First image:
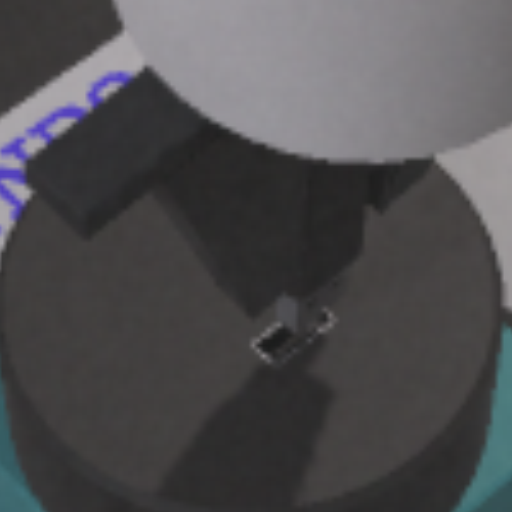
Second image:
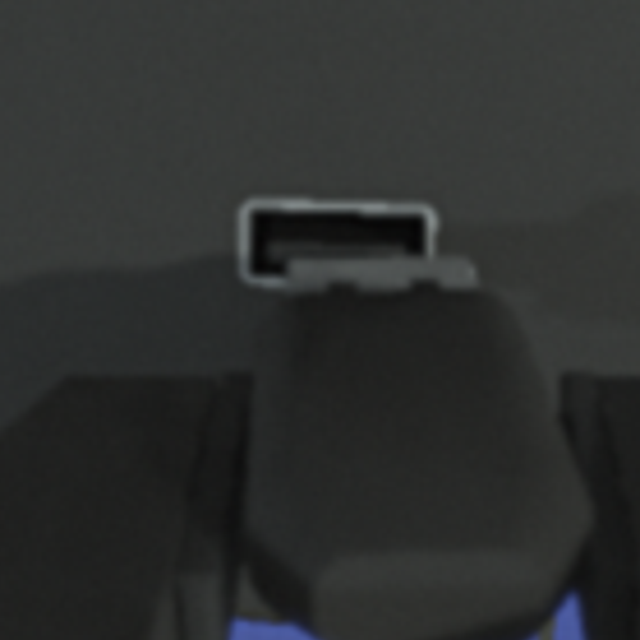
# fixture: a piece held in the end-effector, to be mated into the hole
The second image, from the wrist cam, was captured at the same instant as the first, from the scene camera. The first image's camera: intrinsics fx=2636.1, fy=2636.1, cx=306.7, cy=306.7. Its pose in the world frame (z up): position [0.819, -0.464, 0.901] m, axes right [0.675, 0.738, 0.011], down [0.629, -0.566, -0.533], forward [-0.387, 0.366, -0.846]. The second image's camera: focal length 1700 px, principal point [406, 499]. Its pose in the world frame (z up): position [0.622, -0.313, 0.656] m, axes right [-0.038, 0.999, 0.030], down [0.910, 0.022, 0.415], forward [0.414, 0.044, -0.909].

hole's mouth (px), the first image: [294, 332]
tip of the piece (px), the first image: [312, 305]
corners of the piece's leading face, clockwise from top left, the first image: [275, 318], [329, 275], [349, 292], [295, 335]
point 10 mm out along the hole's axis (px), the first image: [294, 298]
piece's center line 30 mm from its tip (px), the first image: [320, 195]
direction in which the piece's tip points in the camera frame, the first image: [-0.04, 0.55, 0.83]
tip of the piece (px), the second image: [379, 290]
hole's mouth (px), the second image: [337, 245]
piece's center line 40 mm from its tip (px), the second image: [422, 565]
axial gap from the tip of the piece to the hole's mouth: 6.4 mm
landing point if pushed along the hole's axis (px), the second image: [377, 262]
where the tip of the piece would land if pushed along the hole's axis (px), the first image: [312, 326]
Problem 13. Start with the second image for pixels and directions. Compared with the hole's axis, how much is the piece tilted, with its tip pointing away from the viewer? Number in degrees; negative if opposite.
0
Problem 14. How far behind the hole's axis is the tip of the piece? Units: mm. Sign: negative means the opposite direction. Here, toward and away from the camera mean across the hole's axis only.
1.3
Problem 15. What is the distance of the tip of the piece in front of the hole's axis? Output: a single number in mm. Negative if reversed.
-1.3
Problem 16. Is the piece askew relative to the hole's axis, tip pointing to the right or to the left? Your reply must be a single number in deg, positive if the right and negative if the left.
-2
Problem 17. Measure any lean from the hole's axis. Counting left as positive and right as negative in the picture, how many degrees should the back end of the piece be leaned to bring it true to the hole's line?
2°
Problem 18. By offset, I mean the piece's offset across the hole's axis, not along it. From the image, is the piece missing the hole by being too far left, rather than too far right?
No
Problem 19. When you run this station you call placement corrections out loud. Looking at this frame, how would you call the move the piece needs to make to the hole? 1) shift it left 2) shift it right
1
